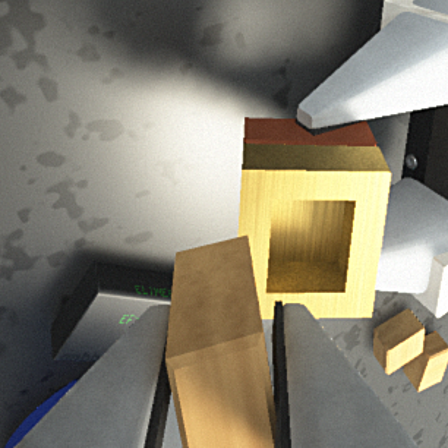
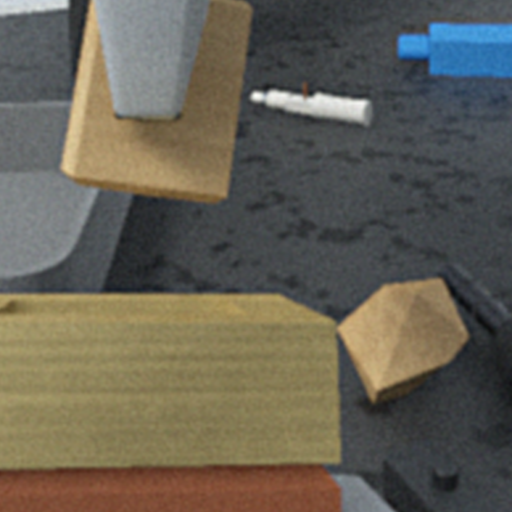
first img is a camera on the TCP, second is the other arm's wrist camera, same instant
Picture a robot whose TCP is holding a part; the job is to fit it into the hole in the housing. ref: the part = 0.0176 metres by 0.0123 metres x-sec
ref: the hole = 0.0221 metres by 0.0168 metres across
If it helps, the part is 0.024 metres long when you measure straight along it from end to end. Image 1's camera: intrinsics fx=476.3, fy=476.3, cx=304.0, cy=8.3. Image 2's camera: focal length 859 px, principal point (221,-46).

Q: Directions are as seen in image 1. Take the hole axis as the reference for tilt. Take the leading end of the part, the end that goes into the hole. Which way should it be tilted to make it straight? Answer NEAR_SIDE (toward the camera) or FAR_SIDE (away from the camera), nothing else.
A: NEAR_SIDE
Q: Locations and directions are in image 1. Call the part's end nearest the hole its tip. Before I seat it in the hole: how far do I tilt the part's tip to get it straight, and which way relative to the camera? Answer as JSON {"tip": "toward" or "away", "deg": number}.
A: {"tip": "toward", "deg": 7}
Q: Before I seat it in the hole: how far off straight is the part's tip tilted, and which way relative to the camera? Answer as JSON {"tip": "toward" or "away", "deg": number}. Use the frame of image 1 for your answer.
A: {"tip": "away", "deg": 7}
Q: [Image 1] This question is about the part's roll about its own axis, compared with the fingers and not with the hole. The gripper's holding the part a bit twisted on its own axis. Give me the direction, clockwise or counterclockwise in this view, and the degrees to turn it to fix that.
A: Clockwise, 12°
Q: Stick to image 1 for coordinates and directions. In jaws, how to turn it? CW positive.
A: +12°
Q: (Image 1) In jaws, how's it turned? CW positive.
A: -12°
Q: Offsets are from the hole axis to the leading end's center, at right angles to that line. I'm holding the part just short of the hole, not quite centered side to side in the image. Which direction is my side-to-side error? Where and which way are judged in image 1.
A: Leftward.
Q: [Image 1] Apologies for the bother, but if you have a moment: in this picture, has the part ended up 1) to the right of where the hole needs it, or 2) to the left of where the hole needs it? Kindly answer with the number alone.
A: 2
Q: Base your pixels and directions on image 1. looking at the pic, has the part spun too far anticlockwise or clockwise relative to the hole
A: anticlockwise
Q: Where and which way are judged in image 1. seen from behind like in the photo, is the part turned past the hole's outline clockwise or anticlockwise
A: anticlockwise
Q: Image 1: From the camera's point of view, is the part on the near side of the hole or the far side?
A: The near side.
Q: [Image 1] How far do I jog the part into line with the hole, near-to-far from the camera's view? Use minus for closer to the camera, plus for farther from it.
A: +3.0 mm
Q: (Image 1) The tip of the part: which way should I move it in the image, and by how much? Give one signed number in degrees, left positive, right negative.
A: -6°
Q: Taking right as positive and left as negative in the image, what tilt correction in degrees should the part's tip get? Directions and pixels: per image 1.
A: 6°
